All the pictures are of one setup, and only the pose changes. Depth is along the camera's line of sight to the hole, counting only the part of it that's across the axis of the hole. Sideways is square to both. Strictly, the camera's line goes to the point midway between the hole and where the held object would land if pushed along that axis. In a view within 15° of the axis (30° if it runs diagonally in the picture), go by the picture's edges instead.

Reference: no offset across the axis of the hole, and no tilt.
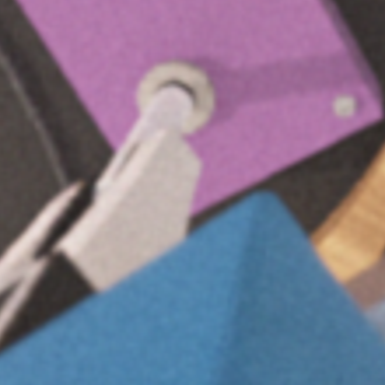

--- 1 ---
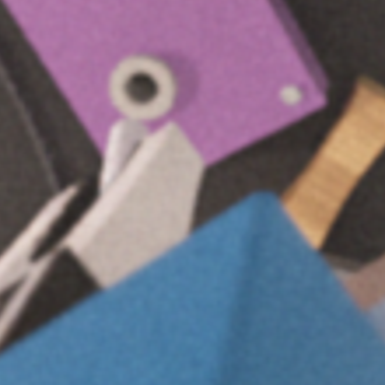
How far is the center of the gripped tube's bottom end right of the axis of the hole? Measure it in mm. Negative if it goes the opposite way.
+4
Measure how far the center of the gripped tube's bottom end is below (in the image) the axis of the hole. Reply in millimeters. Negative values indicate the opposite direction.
+1
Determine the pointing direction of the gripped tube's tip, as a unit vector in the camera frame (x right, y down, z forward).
[-0.21, -0.15, 0.97]
